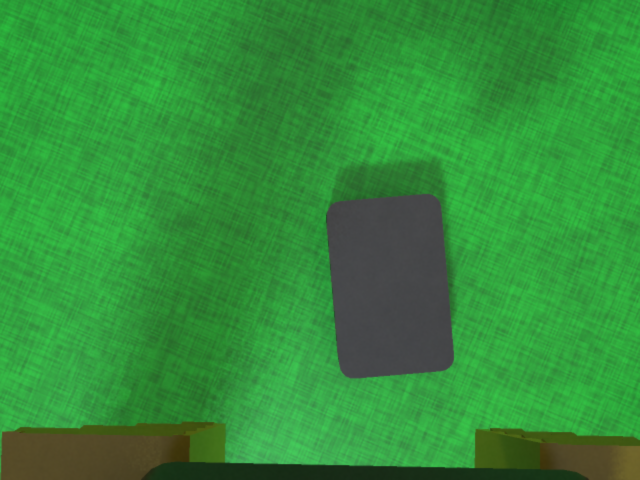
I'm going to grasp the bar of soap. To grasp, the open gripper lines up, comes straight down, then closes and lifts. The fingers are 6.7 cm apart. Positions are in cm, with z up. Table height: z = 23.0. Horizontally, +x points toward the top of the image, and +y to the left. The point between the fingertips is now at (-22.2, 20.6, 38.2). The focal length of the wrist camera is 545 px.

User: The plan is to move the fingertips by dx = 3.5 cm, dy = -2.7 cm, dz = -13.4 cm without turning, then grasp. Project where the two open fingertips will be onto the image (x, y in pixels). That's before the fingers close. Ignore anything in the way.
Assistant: (322, 283) and (453, 286)

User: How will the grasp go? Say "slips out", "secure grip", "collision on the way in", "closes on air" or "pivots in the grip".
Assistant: secure grip
